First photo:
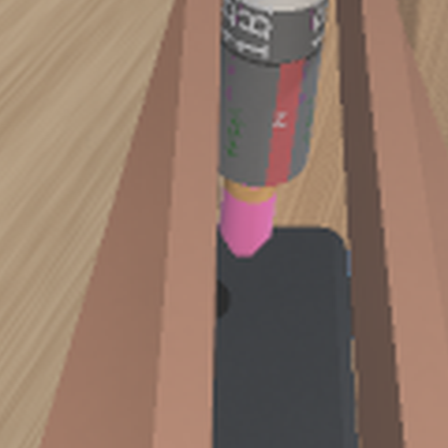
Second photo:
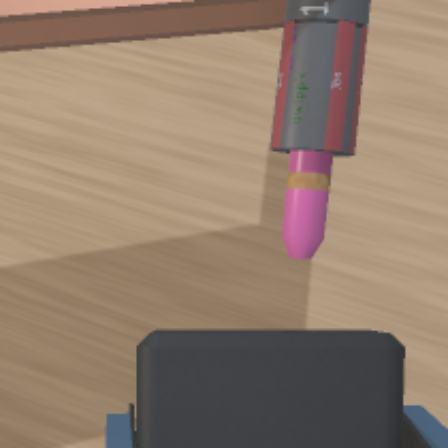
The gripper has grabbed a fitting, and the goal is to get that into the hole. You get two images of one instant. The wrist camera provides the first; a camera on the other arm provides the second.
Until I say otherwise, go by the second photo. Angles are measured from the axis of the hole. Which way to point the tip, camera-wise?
Toward the camera.
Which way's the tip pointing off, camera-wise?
Away from the camera.
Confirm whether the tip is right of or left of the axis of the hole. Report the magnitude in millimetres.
0.4 mm left
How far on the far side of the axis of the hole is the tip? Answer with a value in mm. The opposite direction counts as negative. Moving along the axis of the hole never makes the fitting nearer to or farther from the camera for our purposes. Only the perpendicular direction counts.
-3.8
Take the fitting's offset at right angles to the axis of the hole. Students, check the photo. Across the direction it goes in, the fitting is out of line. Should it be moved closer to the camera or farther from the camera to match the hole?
Farther
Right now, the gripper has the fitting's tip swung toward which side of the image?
Left
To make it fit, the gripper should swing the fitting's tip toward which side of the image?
Right
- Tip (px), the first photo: (242, 246)
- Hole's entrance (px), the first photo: (203, 298)
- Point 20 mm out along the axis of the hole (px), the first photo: (205, 162)
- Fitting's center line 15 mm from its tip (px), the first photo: (257, 130)
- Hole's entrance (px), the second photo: (301, 330)
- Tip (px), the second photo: (300, 258)
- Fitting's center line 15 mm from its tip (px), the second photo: (314, 133)
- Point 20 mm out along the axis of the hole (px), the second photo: (304, 171)
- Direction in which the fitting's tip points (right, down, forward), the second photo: [-0.08, 0.98, 0.20]
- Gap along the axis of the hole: 9.0 mm
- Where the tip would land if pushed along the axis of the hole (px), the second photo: (299, 331)
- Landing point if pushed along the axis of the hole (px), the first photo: (240, 305)
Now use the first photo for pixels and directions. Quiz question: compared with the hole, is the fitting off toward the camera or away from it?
Toward it
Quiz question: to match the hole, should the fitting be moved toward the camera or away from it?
Away from it
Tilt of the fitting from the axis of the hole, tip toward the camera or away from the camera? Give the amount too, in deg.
5° toward
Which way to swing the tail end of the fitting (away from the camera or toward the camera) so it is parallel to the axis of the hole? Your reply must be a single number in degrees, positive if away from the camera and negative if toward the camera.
-5
